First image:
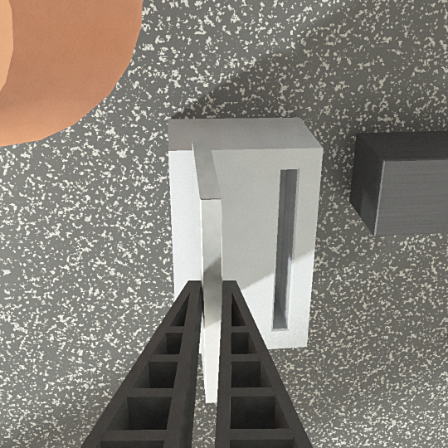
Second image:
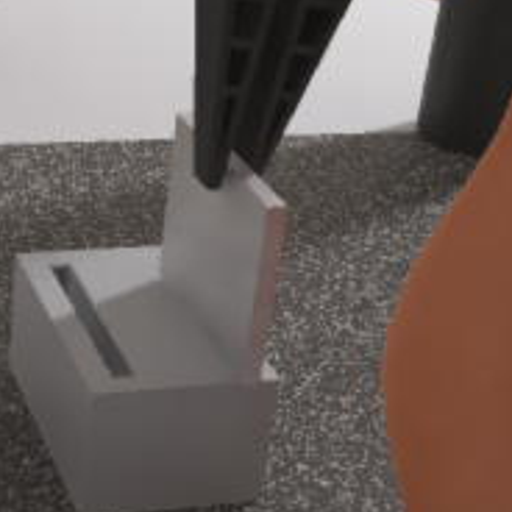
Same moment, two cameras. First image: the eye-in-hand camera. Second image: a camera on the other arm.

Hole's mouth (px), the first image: (284, 255)
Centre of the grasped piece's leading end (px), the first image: (202, 229)
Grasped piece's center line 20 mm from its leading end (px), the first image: (207, 264)
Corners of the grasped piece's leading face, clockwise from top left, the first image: (191, 138), (208, 138), (212, 308), (197, 309)
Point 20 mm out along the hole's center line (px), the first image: (298, 290)
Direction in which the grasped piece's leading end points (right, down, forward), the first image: [-0.13, -0.45, 0.88]
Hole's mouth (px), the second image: (90, 316)
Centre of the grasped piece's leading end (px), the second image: (206, 326)
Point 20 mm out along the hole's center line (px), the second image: (97, 236)
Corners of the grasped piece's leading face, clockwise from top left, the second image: (158, 274), (175, 273), (260, 385), (241, 386)
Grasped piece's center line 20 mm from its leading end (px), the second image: (216, 245)
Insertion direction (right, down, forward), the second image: [-0.09, 0.87, 0.48]
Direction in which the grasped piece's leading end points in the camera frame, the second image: [-0.09, 0.87, 0.48]
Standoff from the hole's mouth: 1.1 mm
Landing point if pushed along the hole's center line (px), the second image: (205, 330)
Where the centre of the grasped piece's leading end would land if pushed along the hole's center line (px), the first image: (202, 228)
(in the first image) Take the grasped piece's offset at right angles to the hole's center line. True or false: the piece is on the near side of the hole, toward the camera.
True
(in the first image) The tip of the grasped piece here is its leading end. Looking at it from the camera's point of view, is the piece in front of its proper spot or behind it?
front
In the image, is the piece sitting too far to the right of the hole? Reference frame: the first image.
No
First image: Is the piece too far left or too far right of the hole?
left
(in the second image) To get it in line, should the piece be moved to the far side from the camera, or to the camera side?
To the far side from the camera, 0.7 mm.
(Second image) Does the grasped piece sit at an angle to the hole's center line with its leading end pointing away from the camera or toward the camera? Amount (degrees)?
Away, 0.1°
